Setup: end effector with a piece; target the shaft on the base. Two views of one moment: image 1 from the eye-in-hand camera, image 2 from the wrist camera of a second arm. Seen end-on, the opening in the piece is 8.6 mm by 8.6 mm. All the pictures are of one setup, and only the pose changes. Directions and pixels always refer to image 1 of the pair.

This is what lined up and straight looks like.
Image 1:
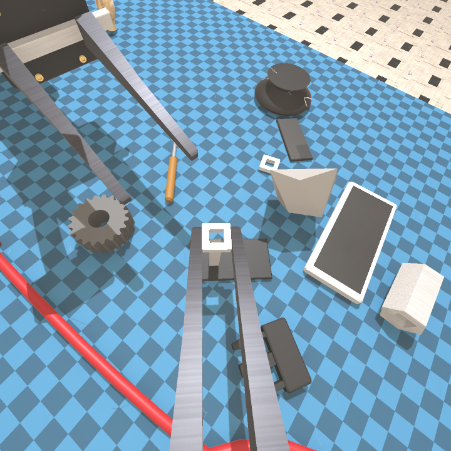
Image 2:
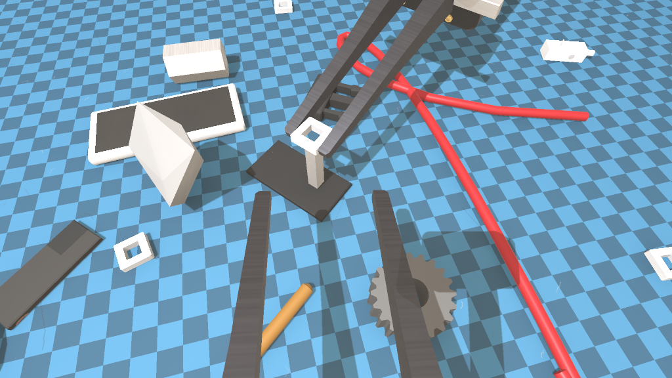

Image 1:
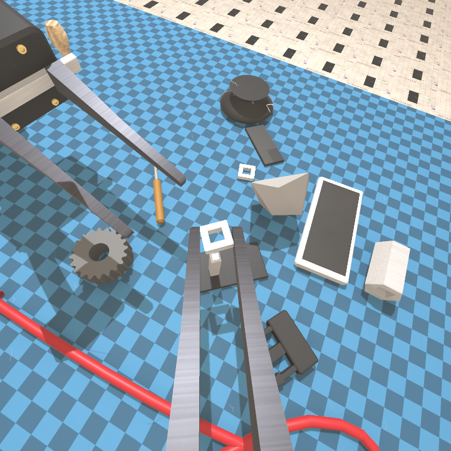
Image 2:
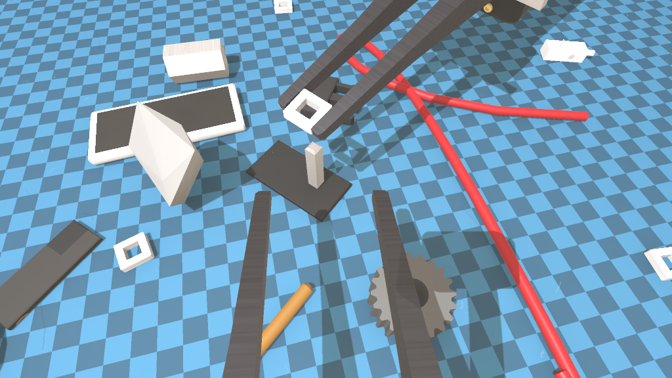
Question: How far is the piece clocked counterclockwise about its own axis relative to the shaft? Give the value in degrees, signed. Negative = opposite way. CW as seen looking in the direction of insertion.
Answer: 1

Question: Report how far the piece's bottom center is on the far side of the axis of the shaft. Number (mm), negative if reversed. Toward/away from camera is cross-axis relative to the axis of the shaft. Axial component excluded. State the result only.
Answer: 2.0

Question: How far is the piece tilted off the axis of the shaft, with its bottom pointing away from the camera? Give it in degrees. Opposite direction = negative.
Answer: -4
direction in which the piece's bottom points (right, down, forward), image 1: [0.08, 0.52, 0.85]
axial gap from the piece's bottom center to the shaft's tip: 26.2 mm

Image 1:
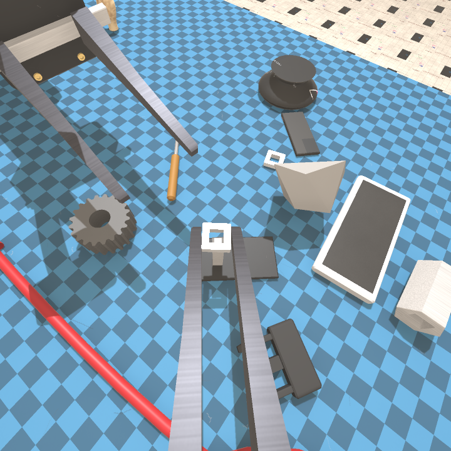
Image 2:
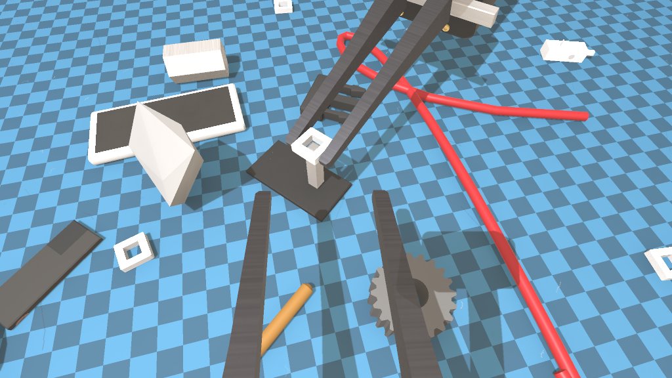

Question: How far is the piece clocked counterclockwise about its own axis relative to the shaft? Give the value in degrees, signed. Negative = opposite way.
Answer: -3

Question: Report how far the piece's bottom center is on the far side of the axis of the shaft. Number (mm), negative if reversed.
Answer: 1.5

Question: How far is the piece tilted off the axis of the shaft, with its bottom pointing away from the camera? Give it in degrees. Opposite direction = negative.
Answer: 0
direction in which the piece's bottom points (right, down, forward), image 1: [-0.08, 0.45, 0.89]
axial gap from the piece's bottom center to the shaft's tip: 0.5 mm
